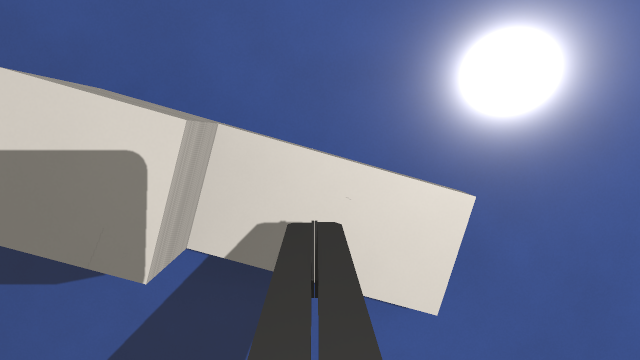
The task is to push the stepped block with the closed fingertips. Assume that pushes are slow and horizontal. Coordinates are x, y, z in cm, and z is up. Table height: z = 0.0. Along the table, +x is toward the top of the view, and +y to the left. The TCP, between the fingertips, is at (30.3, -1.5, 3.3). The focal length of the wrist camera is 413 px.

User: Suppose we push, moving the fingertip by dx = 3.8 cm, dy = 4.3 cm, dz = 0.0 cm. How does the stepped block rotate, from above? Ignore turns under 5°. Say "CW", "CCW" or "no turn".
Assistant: CCW
